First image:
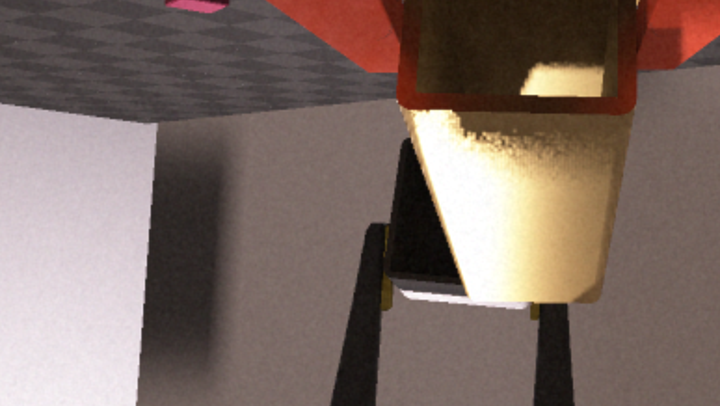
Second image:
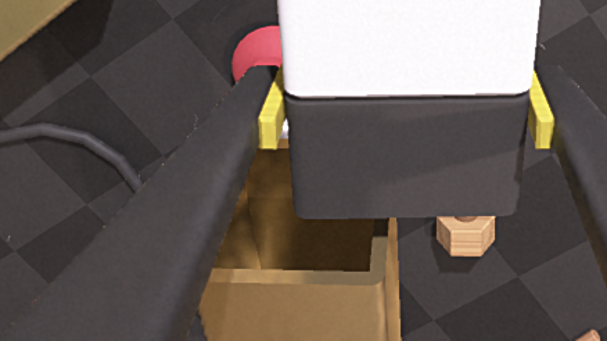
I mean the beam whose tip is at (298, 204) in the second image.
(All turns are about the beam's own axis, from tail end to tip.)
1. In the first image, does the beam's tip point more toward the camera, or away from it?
away
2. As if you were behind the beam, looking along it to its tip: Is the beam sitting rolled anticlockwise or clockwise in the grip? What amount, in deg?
clockwise, 2.8°
